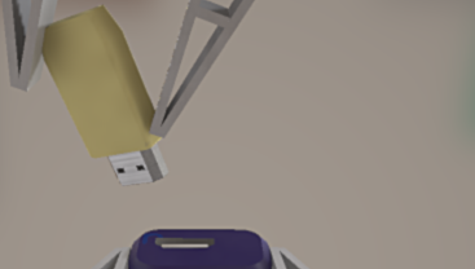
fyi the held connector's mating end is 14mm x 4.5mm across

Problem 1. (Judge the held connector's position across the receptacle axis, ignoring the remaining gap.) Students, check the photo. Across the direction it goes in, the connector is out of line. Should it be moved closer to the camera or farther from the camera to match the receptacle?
Closer
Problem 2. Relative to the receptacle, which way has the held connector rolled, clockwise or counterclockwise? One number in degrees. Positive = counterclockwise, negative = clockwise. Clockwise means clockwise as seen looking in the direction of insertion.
-26.6
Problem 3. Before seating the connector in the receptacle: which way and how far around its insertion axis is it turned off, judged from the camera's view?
clockwise 26.6°
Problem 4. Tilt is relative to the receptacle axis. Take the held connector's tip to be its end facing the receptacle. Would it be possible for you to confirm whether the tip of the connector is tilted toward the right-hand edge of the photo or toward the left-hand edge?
It is tilted toward the right-hand edge.
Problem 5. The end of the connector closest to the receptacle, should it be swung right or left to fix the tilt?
It should be swung left.
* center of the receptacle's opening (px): (184, 242)
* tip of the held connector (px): (142, 180)
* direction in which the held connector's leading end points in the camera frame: [0.34, 0.80, 0.50]
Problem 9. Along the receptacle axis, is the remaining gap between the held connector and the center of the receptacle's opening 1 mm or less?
no
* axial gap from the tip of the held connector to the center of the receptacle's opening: 11 mm
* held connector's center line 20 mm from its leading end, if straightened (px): (137, 98)
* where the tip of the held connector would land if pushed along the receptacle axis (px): (144, 221)
